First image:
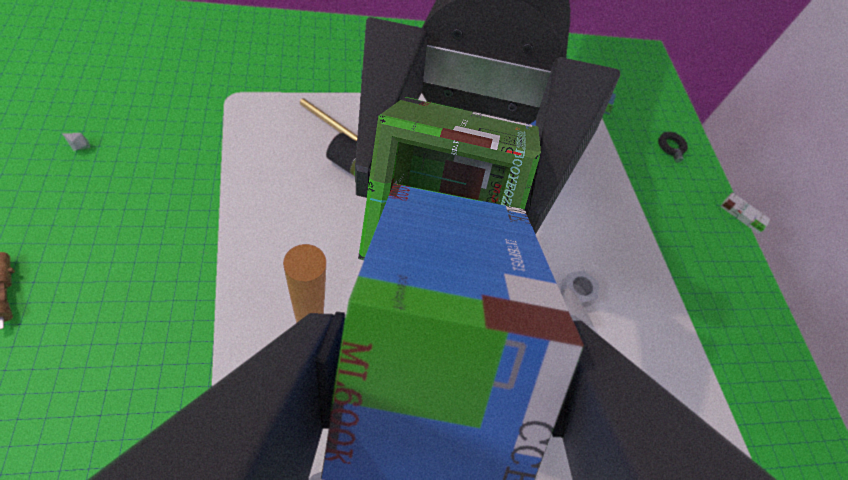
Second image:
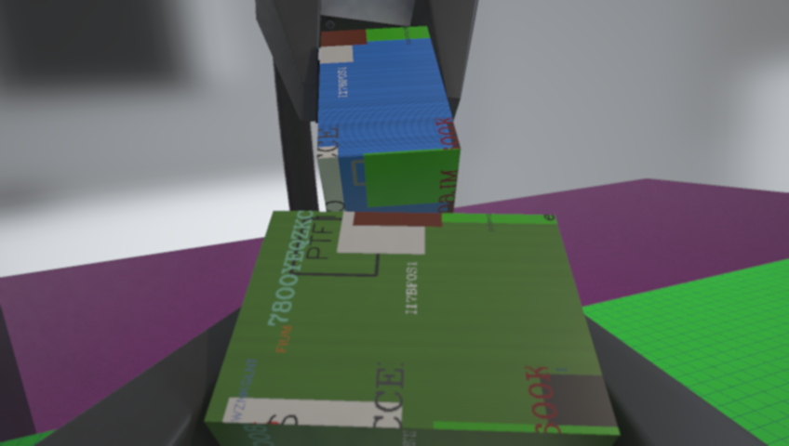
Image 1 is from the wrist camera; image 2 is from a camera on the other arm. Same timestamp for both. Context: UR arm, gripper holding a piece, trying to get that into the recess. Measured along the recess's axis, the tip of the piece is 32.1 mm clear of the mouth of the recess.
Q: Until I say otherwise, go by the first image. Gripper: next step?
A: Swing the piece's tail end 6° to the left and 5° further from the camera, pivoting on its leading end. Move the piece 6.5 mm to the left and 0.6 mm nearer to the camera. Then guide it straight in.
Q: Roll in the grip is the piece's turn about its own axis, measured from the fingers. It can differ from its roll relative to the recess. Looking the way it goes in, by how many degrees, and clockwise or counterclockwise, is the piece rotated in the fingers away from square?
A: It's rotated 11° clockwise away from square.
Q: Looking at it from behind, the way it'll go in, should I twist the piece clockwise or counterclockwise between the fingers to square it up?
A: counterclockwise
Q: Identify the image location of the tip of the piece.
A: (445,256)
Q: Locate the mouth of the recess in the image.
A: (441,209)
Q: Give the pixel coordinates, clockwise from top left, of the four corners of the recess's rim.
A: (396,143), (510,169), (483,270), (380,245)
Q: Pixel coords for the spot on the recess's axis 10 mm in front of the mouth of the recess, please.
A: (437,219)
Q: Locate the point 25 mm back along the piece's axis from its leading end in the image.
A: (444,295)
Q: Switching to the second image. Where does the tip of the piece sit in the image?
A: (390,204)
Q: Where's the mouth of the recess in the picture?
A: (411,289)
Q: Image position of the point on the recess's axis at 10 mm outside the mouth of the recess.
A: (411,258)
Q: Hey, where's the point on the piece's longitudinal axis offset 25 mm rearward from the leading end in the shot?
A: (384,149)
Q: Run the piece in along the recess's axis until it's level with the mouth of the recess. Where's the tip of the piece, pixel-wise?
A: (385,292)
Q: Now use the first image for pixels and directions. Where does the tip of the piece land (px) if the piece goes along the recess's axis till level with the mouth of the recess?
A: (458,217)
